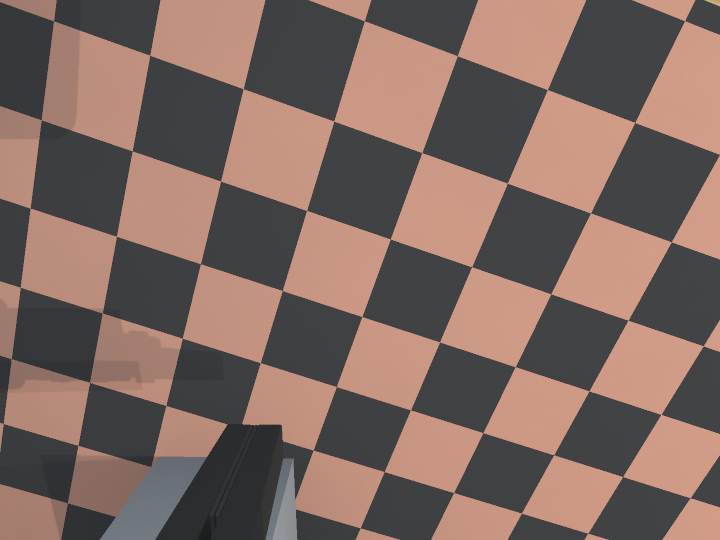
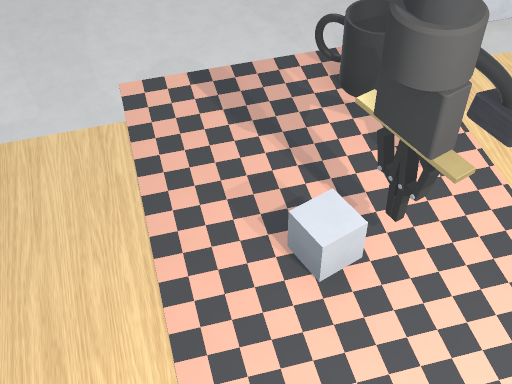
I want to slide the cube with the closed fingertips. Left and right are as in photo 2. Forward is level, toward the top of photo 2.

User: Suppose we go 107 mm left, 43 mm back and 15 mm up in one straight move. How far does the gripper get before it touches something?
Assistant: About 33 mm
